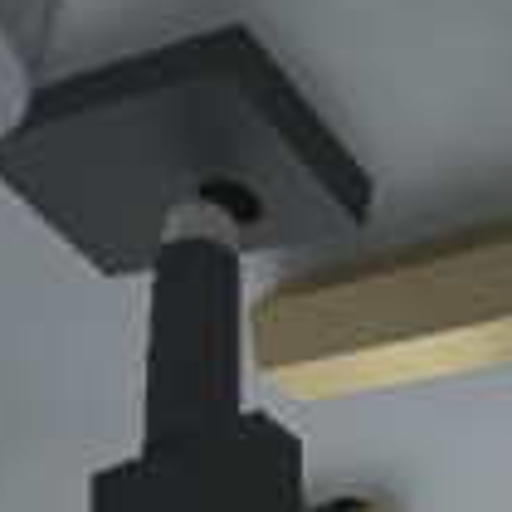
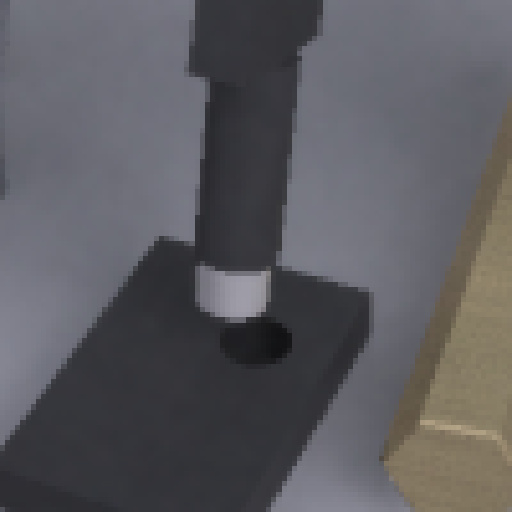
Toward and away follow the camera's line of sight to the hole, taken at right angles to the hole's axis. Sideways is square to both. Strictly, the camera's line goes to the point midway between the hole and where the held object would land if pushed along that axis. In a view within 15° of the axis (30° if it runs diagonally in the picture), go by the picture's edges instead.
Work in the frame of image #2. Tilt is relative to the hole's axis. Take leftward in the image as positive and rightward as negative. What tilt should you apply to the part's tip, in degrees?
-6°
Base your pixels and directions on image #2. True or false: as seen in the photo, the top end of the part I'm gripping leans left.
False
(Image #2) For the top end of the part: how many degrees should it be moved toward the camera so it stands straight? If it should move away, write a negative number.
+15°
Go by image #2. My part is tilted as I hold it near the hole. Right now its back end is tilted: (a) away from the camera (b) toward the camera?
a
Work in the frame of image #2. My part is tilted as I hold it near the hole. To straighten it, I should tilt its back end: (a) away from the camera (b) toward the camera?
b
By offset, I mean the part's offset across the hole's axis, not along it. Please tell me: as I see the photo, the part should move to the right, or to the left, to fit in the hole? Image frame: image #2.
To the right
